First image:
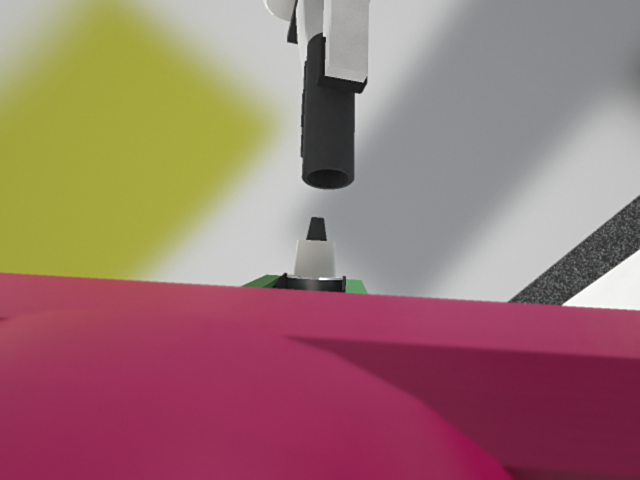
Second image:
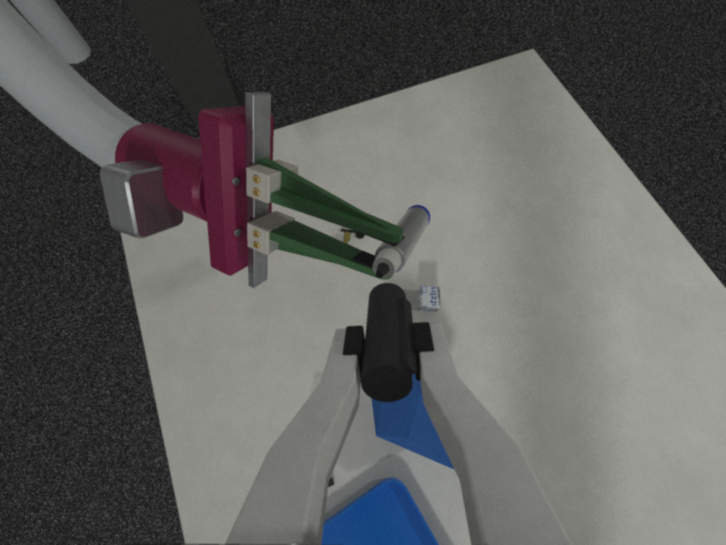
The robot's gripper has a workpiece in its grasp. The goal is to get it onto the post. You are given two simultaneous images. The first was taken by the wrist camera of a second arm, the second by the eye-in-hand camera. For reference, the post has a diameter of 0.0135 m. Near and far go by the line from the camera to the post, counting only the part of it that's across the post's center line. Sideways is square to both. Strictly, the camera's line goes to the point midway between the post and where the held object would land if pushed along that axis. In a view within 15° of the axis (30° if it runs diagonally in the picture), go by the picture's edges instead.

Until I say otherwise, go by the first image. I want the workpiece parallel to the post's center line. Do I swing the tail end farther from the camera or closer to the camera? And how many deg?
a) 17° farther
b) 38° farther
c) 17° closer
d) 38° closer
c
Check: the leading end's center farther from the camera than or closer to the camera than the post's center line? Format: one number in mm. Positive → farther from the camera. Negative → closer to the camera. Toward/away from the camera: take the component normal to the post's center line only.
+9.2
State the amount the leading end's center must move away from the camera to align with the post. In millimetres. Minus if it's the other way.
-9.2
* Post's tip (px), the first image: [317, 217]
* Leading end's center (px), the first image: [328, 178]
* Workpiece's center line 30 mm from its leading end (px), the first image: [329, 102]
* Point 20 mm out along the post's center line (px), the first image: [320, 155]
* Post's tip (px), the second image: [379, 274]
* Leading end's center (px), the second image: [387, 298]
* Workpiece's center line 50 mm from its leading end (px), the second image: [386, 377]
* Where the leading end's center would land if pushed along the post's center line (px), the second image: [395, 284]
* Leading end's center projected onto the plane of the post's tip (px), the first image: [325, 220]
